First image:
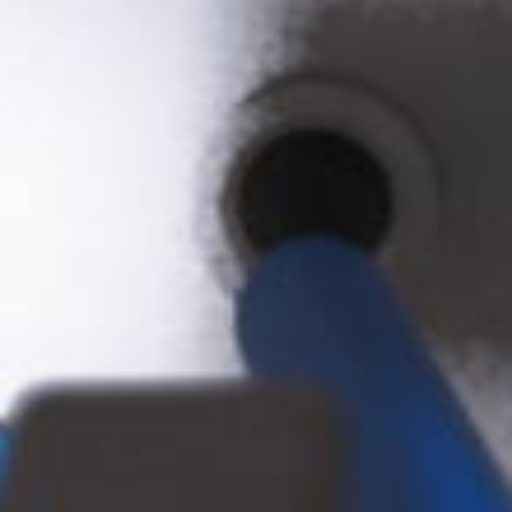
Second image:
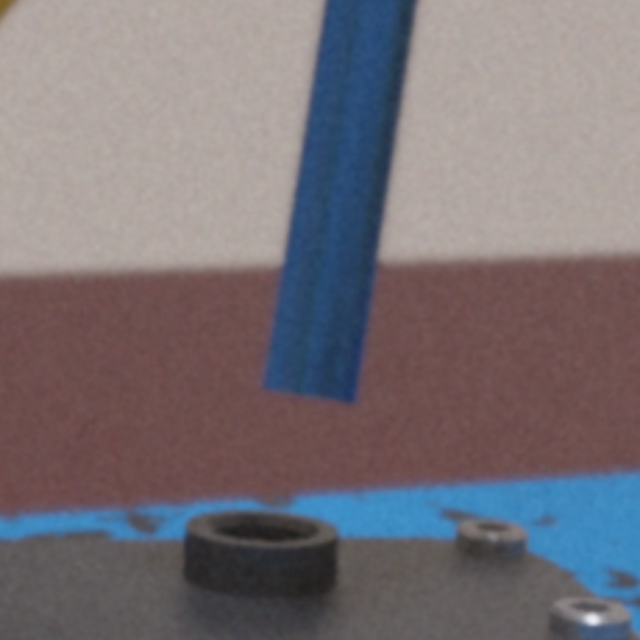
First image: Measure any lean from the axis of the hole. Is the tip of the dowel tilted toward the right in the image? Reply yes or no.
no
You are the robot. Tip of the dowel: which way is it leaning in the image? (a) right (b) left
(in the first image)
b
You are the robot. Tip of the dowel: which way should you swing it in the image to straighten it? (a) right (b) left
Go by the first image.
a
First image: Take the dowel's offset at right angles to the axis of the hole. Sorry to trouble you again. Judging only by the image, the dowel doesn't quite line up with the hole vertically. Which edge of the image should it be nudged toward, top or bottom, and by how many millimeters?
Top, 2.9 mm
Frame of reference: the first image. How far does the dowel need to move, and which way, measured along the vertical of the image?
2.9 mm toward the top
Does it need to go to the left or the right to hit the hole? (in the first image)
left
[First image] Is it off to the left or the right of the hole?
right
